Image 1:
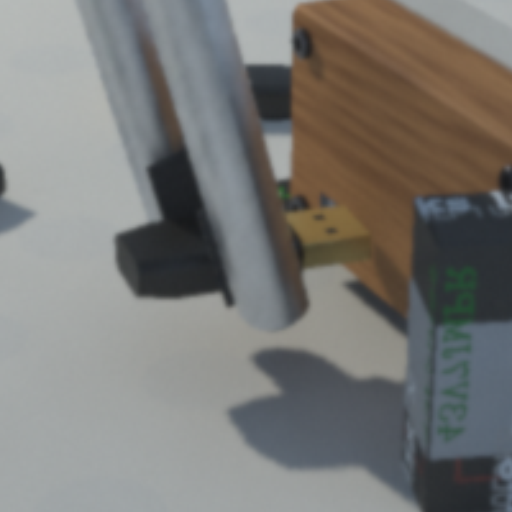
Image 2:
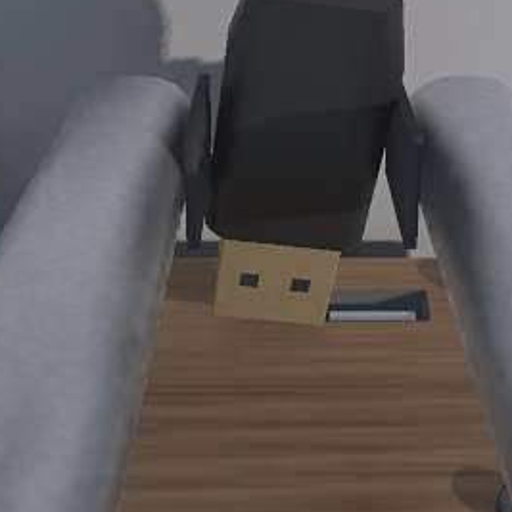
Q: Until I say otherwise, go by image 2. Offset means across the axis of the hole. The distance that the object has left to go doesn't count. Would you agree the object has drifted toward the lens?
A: Yes

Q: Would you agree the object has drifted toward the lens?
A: Yes

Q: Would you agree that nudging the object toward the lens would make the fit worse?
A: Yes

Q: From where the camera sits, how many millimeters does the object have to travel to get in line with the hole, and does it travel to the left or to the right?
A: 11 mm, to the right

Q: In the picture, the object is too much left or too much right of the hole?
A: Too much left

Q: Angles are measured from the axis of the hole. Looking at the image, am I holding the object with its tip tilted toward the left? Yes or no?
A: Yes

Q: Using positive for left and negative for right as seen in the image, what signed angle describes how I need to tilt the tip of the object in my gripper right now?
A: -8°
